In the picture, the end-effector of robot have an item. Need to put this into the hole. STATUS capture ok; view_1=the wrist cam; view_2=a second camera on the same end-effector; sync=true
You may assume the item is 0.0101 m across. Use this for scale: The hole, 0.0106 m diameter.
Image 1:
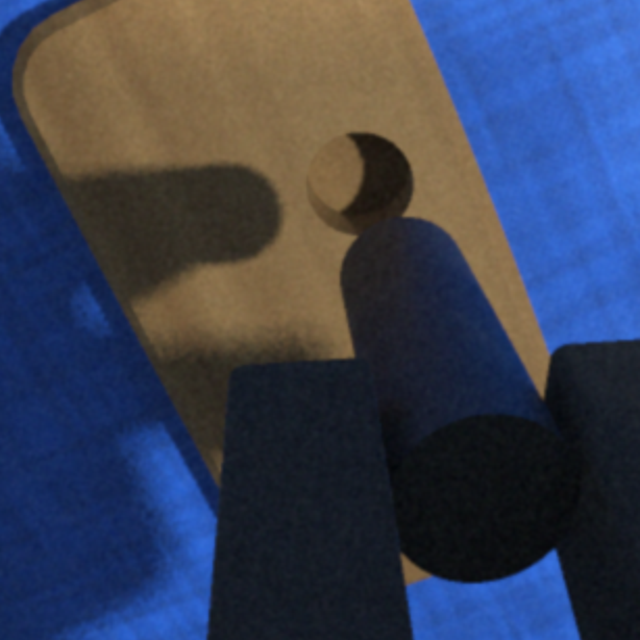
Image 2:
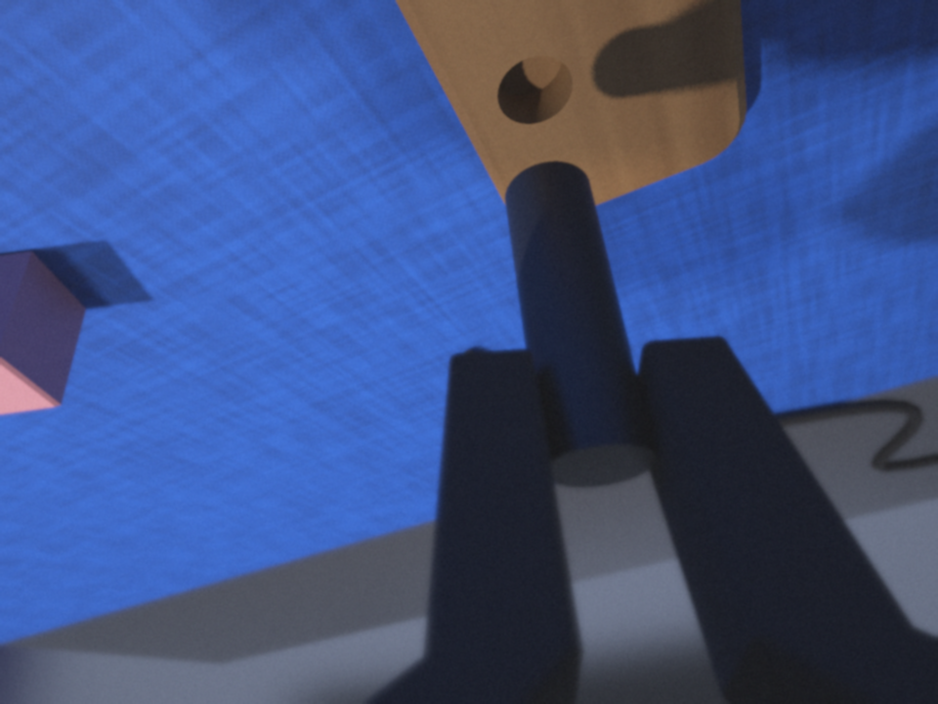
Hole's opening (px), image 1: [360, 184]
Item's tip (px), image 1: [403, 277]
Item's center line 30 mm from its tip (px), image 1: [470, 462]
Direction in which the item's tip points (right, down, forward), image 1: [0.01, -0.40, 0.92]
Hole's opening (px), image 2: [535, 91]
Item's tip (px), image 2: [547, 194]
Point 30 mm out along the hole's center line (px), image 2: [583, 251]
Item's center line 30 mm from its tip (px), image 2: [591, 425]
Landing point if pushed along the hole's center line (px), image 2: [516, 83]
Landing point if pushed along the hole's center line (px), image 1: [387, 199]
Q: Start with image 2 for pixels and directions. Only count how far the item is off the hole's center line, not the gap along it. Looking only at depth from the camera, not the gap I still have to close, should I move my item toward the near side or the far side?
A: Toward the far side.
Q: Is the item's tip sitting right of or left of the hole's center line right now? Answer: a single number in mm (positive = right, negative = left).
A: -2.1
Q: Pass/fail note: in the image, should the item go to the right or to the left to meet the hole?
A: To the right
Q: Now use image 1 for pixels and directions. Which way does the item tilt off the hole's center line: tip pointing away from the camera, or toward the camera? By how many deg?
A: Away, 0.6°
